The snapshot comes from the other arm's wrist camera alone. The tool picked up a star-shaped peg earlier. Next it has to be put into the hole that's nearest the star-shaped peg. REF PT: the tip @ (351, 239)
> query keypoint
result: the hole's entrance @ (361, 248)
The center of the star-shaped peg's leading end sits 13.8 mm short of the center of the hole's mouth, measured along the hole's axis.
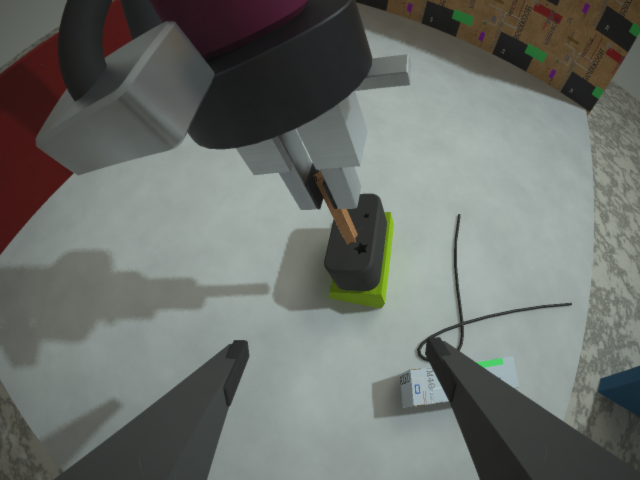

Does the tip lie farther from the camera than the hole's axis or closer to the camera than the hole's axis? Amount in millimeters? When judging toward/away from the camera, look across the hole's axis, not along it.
farther, 1.1 mm
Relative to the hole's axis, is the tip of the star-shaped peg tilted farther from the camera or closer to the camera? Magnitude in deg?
0°
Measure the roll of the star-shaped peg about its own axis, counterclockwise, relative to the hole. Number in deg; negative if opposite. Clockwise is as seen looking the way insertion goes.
-1
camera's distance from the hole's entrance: 23.5 cm
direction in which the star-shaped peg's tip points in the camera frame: [0.32, 0.53, 0.79]
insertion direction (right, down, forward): [0.32, 0.53, 0.78]
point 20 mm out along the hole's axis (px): (354, 232)
